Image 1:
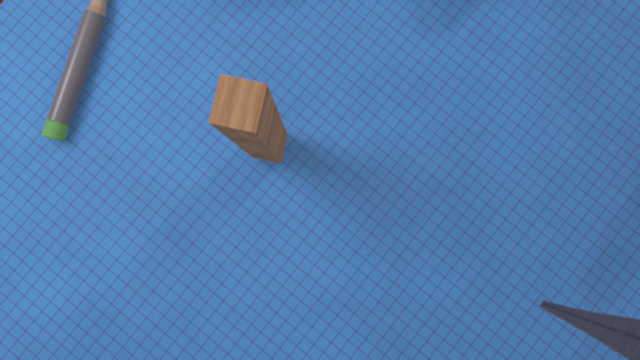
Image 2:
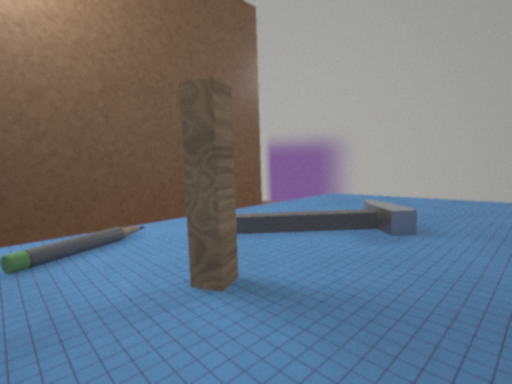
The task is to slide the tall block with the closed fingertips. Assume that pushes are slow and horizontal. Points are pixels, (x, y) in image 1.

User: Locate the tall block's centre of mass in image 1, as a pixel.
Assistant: (258, 129)
